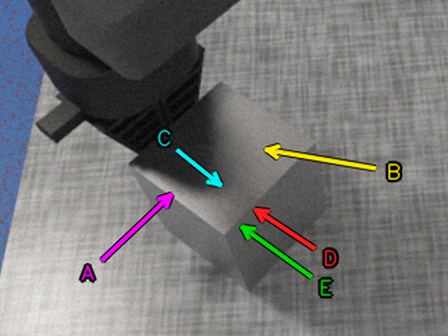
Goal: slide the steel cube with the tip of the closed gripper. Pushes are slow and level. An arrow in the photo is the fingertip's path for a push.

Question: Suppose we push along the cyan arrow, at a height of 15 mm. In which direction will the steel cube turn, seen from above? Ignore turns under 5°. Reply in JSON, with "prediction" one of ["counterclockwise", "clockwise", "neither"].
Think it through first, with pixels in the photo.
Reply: The push goes from (177, 150) to (219, 184).
In the photo, it goes mostly right.
The center of mass is at (235, 188). Projected to the push's height, it's at (240, 203).
The push's line passes through the center of mass.
Pushing right, through the center of mass, slides it with almost no turn.
Answer: {"prediction": "neither"}
